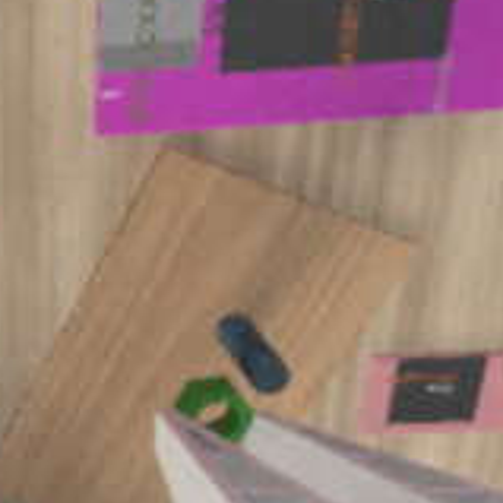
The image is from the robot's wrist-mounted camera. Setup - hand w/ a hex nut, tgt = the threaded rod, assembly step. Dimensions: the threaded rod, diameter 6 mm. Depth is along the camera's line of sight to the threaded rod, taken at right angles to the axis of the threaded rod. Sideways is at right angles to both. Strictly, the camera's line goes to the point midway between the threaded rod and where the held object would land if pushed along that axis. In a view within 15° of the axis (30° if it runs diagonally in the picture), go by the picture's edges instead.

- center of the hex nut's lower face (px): [206, 403]
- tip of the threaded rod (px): [271, 379]
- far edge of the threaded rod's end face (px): [280, 392]
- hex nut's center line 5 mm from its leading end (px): [217, 421]

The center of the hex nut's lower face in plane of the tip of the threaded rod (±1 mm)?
yes
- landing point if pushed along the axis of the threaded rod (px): [206, 403]

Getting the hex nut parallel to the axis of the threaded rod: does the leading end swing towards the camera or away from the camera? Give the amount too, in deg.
0 degrees
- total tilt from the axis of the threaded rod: 0 degrees
